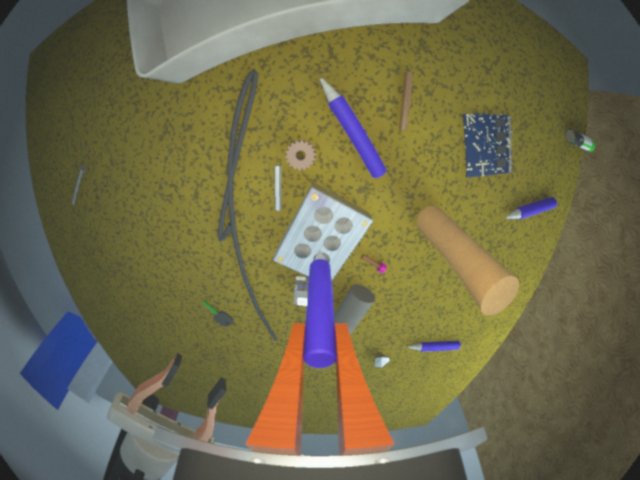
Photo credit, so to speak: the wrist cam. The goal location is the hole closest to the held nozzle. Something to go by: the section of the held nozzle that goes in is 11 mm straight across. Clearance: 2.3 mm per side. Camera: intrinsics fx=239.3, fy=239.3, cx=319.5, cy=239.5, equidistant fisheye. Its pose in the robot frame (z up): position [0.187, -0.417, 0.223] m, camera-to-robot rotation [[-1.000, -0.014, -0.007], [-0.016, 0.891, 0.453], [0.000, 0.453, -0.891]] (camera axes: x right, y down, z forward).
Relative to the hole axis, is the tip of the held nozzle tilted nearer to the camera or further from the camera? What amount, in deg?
0.0°
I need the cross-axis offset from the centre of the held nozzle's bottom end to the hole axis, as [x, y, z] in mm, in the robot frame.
[6.1, 0.5, 0.0]
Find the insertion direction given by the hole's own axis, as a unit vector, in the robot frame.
[0.00, 0.00, -1.00]
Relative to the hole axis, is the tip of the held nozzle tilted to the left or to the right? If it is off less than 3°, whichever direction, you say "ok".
ok
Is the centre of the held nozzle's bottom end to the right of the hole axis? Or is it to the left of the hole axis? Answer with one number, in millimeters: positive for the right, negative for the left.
+6
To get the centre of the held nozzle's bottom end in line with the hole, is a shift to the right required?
no
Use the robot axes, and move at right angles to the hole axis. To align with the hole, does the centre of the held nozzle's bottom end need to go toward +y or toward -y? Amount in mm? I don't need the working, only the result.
0 mm
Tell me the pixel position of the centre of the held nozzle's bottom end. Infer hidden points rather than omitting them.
(320, 251)
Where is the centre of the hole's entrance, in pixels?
(312, 233)
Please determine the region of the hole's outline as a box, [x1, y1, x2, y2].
[303, 225, 321, 242]
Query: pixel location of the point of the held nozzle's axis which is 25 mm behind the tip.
(320, 270)
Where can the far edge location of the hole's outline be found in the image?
(312, 242)
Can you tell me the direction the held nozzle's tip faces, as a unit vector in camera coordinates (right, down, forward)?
[0.00, -0.45, 0.89]
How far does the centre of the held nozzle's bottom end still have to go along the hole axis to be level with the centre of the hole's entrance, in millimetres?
31 mm
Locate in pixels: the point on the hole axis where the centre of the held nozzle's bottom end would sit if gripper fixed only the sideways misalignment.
(311, 252)
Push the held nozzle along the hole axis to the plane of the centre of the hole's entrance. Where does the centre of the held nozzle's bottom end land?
(320, 233)
